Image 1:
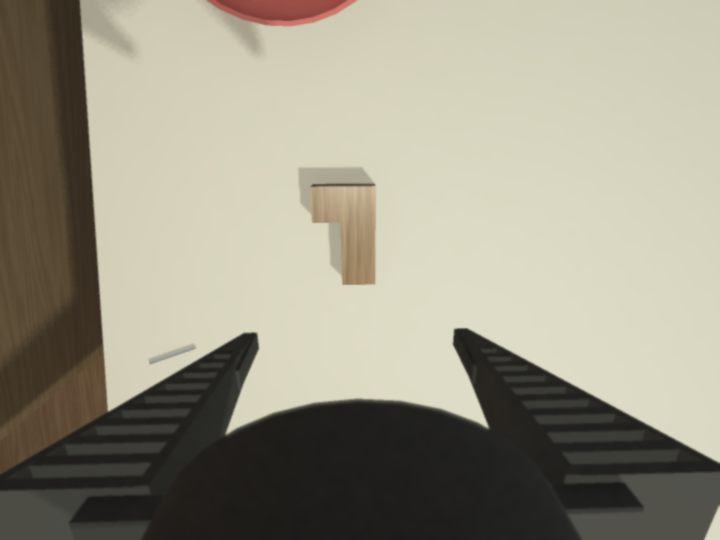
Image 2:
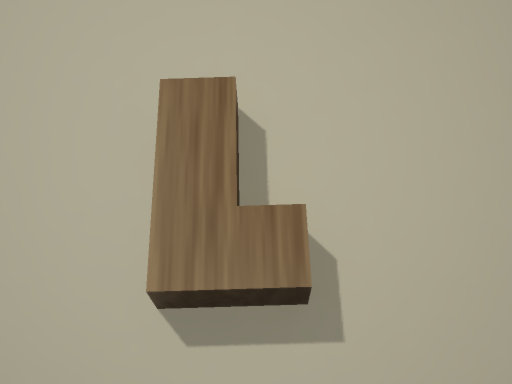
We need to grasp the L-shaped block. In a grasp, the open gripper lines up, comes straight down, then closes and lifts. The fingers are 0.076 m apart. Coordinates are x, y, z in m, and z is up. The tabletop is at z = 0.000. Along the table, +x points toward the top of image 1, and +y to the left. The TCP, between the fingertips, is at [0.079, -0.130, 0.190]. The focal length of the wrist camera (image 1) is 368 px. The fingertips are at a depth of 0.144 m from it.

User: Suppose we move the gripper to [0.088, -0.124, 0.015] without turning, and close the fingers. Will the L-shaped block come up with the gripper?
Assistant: Yes.

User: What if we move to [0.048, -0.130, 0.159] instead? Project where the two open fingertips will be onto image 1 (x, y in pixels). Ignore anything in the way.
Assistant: [279, 362] and [431, 359]

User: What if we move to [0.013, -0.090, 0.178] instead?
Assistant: [194, 447] and [353, 443]

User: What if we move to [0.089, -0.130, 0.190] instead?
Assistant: [256, 316] and [455, 312]
